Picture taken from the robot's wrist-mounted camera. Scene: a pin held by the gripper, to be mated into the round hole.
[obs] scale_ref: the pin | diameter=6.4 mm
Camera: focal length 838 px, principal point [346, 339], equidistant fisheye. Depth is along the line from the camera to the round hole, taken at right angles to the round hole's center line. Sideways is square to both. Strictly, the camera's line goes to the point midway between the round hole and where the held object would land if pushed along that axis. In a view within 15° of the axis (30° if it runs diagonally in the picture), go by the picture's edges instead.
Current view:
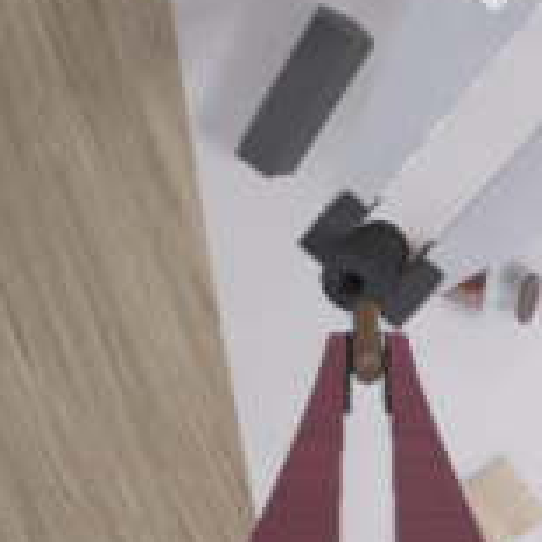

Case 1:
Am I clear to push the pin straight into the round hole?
Not yet. Swing the pin's rear end 11° left and 20° away from the camera, pivoting on its tip. Move the pin 7 mm left and 1 mm toward the camera. Then guide it straight in.
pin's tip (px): [365, 313]
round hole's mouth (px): [351, 284]
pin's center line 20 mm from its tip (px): [366, 342]
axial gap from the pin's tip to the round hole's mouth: 5 mm
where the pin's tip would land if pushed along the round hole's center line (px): [372, 303]
